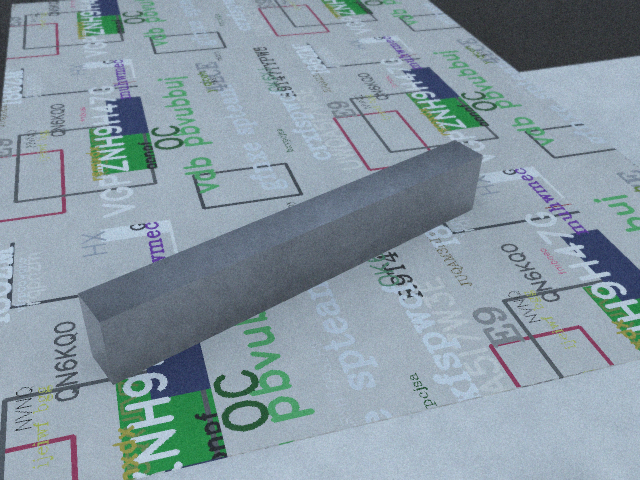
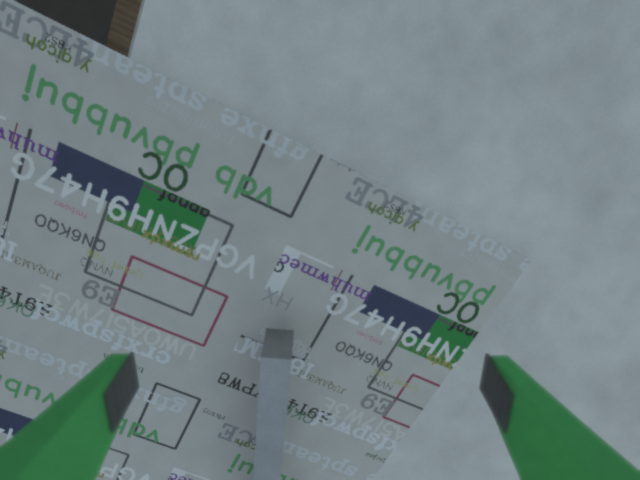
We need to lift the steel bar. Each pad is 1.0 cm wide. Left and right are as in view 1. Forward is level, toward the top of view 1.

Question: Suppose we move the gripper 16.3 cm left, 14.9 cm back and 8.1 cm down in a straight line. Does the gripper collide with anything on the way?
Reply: No.
